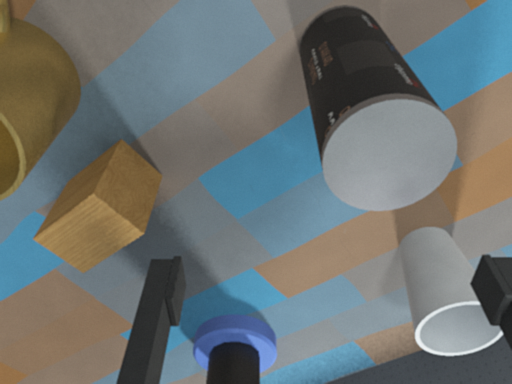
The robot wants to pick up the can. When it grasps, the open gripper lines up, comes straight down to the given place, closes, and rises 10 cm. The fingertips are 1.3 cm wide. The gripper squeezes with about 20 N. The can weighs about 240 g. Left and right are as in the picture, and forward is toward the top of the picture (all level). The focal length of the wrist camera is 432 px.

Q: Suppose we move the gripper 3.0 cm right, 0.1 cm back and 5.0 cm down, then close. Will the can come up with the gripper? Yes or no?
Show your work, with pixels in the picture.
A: Open fingertips: (281, 175) and (503, 173)
Their height above the table: 14.4 cm
Way in: clear.
Between the pads: nothing. They close 1.0 cm short of it.
Answer: No

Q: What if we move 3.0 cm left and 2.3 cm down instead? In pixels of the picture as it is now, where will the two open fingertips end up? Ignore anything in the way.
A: (105, 217) and (357, 216)

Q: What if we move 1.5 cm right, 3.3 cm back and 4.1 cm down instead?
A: (241, 252) and (446, 250)

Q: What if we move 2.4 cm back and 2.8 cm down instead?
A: (201, 257) and (426, 256)

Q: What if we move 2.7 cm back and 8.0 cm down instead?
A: (213, 184) and (391, 182)

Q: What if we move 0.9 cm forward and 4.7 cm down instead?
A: (200, 159) and (431, 156)
